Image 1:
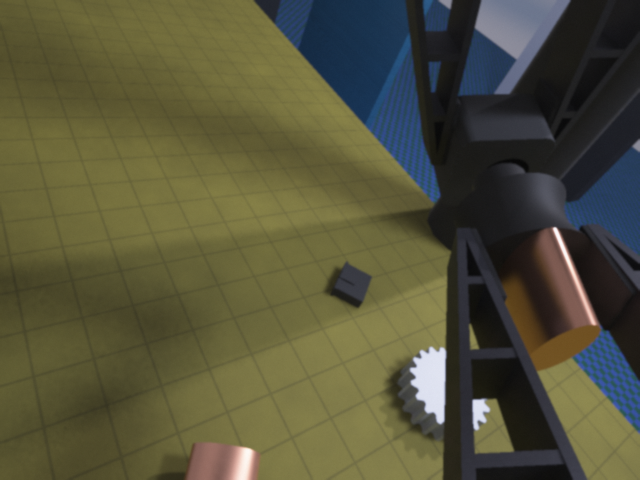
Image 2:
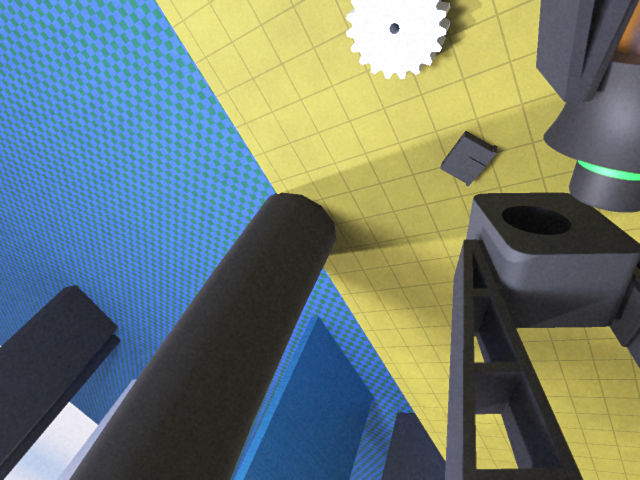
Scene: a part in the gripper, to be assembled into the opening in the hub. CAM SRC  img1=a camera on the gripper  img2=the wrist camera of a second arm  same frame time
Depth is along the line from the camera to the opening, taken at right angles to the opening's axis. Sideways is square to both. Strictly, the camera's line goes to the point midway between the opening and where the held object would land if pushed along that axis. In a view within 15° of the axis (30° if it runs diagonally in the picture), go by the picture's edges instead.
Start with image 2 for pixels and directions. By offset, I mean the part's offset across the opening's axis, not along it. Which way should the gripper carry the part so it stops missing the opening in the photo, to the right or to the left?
It should carry it to the left.
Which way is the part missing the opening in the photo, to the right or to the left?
It's missing it to the right.
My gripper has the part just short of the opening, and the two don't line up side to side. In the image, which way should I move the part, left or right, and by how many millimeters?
Left, 13 mm
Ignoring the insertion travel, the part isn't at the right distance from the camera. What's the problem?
It's too close to the camera.
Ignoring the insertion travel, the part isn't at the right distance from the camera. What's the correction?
Move it farther from the camera.
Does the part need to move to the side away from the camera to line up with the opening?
Yes
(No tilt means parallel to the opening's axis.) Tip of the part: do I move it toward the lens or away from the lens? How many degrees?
Toward the lens, 2°
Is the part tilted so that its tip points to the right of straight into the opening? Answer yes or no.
no
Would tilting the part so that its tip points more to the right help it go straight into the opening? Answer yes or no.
yes
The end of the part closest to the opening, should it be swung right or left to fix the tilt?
It should be swung right.
